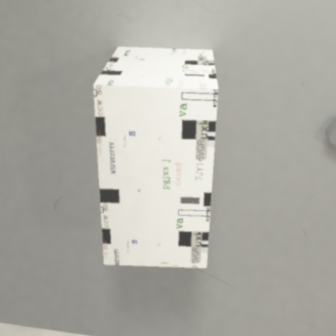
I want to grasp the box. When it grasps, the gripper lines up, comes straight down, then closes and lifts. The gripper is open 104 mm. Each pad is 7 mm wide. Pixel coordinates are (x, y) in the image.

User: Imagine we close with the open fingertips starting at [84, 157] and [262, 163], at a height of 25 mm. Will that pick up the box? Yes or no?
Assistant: Yes
